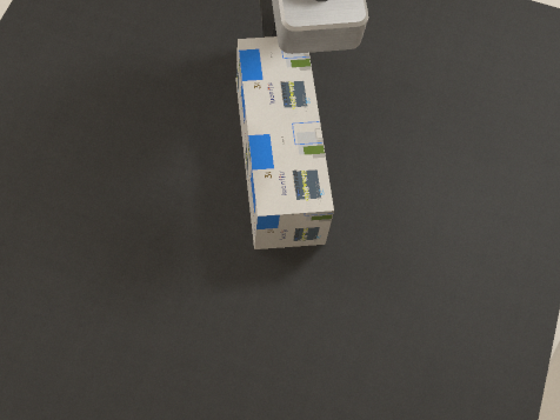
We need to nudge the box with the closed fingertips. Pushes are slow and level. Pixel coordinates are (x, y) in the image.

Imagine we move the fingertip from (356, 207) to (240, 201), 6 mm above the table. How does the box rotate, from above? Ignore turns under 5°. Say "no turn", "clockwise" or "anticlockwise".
clockwise
